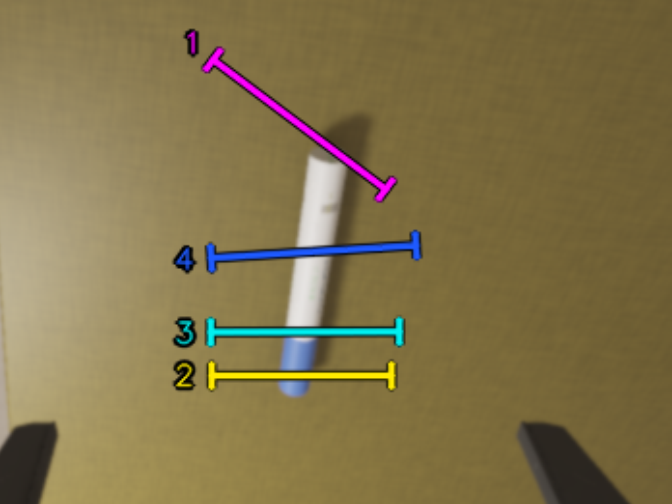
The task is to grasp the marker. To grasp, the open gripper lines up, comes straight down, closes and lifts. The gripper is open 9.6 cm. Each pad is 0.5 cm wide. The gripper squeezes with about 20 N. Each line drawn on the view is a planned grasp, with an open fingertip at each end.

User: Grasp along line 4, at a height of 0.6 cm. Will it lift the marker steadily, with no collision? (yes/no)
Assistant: yes
